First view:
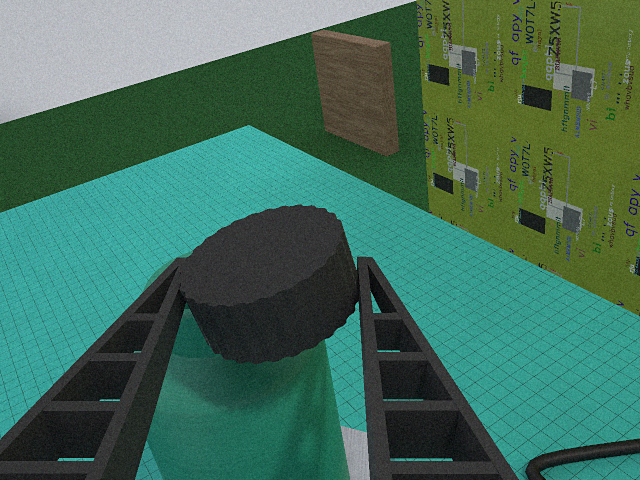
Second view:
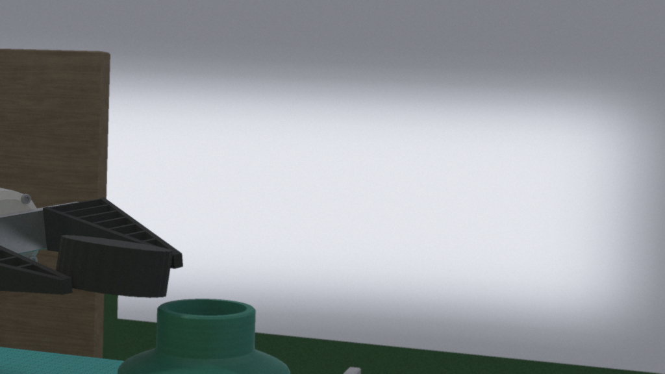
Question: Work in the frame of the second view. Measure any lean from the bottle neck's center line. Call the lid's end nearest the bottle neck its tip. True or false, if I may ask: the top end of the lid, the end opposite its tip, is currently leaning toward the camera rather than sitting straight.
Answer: False
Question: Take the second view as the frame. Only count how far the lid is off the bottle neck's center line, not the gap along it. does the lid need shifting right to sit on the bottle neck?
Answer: yes
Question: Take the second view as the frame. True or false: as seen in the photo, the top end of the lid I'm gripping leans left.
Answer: False
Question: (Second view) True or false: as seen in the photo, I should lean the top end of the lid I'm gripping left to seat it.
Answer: True
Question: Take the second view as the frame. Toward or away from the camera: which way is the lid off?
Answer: Away from the camera
